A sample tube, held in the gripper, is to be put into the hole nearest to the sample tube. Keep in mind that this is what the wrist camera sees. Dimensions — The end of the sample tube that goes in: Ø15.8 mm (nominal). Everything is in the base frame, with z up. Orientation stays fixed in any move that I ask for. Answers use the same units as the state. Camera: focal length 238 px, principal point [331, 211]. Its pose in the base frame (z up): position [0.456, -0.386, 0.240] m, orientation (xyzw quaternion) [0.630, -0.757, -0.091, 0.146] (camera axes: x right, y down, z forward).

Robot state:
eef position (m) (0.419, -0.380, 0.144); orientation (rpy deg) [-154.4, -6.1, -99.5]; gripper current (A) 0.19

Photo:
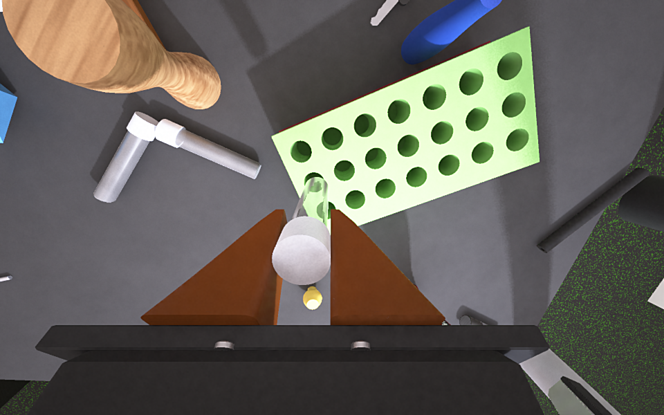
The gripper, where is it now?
(0.419, -0.380, 0.144)
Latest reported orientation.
[-154.4, -6.1, -99.5]
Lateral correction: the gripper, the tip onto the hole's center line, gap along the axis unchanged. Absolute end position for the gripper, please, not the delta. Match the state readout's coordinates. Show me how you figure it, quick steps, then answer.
Now at (0.419, -0.380, 0.144)
Move by (-0.005, 0.006, -0.001)
x: 0.419 - 0.005 = 0.414
y: -0.380 + 0.006 = -0.374
z: 0.144 - 0.001 = 0.143
Final answer: (0.414, -0.374, 0.143)
